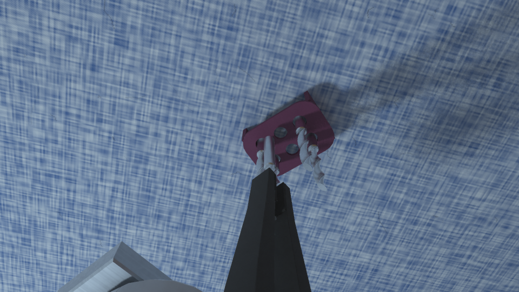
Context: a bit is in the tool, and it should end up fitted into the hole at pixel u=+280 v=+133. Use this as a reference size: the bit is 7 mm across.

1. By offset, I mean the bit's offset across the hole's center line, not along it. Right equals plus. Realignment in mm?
8 mm
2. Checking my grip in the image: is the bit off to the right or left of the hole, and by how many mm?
Left, 8 mm
